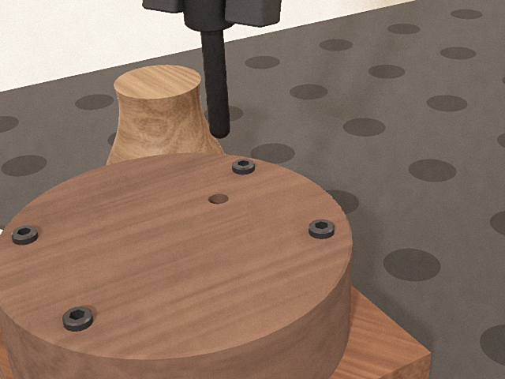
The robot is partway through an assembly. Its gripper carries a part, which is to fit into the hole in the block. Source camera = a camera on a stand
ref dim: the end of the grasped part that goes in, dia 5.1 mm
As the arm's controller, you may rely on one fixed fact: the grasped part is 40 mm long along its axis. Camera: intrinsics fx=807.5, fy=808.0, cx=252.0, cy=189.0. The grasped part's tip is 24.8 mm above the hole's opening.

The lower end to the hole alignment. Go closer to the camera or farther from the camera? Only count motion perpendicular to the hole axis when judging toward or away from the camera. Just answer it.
farther

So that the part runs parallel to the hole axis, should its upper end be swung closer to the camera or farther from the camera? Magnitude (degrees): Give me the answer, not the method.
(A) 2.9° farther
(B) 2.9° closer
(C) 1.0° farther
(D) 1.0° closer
A

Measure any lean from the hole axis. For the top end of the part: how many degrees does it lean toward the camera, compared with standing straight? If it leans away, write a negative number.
+2.9°
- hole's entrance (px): (218, 198)
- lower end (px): (220, 137)
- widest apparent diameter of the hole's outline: 20 px
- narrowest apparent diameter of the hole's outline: 10 px
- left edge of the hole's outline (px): (208, 198)
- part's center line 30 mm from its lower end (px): (210, 18)
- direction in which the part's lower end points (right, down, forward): [0.05, 0.84, 0.55]
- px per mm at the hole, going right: 3.7
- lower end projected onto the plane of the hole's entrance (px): (226, 223)
